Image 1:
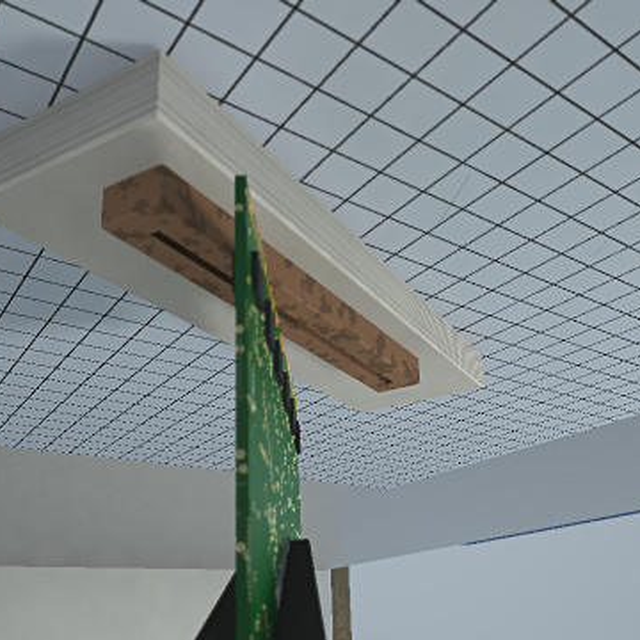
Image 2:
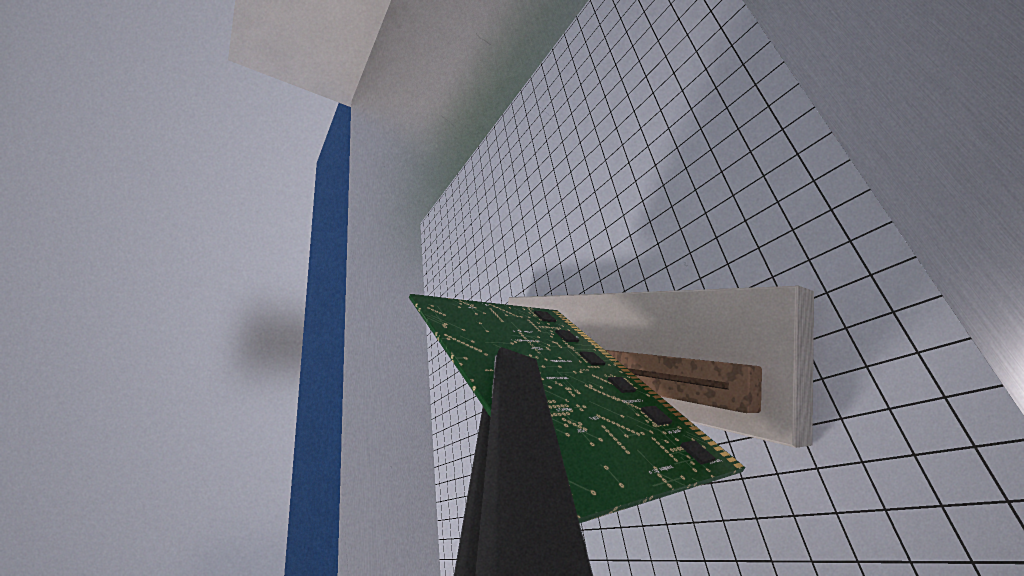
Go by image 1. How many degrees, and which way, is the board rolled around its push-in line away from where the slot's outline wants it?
29° clockwise.
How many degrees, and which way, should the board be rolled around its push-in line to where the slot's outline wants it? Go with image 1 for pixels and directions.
29° counterclockwise.
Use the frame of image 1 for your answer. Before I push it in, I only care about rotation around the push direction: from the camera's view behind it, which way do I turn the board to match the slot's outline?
Counterclockwise
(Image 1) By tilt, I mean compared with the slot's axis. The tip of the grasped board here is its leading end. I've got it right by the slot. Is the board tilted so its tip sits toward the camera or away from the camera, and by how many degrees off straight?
Tip away from the camera, 3°
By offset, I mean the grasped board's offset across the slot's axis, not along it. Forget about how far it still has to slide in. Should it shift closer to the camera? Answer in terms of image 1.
No
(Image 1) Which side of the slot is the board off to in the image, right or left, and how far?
Left, 5.3 mm
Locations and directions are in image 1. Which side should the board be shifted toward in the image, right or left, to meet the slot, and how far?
Right, 5.3 mm
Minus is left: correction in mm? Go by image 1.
5.3 mm
